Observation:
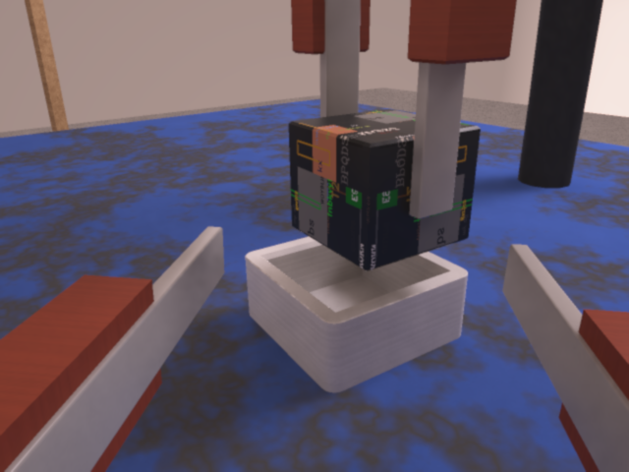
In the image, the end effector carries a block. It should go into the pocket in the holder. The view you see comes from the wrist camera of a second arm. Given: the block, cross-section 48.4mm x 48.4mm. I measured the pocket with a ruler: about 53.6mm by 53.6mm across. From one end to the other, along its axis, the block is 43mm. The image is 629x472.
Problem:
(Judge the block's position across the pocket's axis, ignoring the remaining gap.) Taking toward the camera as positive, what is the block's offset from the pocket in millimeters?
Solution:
10.5 mm
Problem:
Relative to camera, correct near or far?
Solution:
Far
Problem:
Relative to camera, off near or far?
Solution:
Near
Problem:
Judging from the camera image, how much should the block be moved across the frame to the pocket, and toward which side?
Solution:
9.8 mm toward the left
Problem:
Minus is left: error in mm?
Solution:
9.8 mm
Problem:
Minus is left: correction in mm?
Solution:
-9.8 mm
